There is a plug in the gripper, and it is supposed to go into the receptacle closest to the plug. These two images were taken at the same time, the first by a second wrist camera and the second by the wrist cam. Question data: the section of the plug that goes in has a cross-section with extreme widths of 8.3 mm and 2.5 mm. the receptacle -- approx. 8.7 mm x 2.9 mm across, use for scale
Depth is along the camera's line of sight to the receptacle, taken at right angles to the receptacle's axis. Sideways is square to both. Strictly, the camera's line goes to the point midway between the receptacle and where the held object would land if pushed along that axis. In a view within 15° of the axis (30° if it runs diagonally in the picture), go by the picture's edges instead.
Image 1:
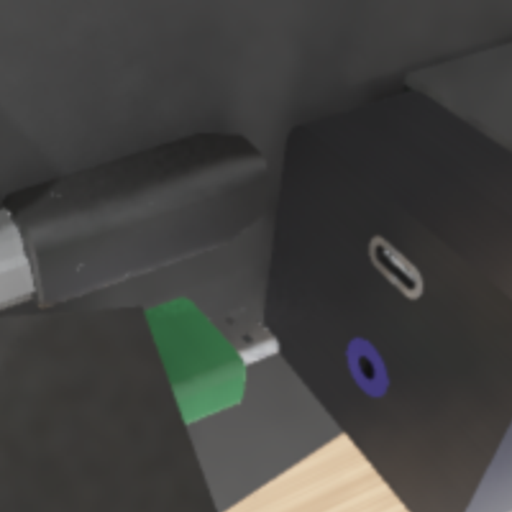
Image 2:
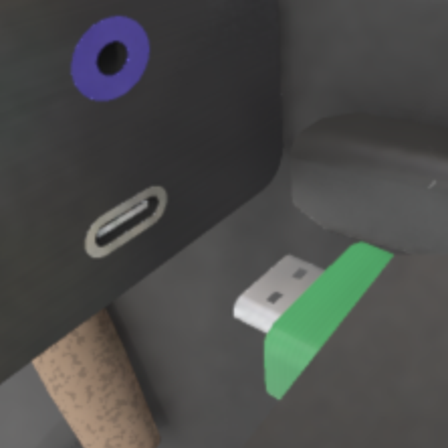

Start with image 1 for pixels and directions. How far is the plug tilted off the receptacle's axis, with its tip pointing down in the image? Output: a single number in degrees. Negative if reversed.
-1
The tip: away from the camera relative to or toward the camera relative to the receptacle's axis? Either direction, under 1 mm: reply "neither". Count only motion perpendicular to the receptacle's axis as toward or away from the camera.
toward
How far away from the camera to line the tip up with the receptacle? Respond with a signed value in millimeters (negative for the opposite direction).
1.3
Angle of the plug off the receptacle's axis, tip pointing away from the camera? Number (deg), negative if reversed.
4
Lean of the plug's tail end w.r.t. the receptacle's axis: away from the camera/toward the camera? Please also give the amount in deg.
toward, 4 degrees
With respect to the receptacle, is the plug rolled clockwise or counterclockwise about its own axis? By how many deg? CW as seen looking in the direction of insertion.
counterclockwise, 2 degrees
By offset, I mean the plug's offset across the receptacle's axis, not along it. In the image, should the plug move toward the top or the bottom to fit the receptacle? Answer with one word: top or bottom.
top
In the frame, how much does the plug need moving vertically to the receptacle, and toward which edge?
1.6 mm, toward the top edge
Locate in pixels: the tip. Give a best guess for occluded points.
[260, 328]
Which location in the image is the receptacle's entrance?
[395, 267]
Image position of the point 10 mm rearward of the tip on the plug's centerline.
[192, 354]
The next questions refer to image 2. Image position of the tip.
[263, 283]
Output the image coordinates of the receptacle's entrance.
[128, 220]
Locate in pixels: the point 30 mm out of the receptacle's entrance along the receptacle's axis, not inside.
[339, 292]
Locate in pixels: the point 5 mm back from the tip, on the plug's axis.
[300, 301]
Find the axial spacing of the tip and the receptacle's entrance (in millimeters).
22.0 mm
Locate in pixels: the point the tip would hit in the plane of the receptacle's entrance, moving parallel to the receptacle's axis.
[112, 230]
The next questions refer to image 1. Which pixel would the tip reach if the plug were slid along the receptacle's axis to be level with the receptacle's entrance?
[405, 276]
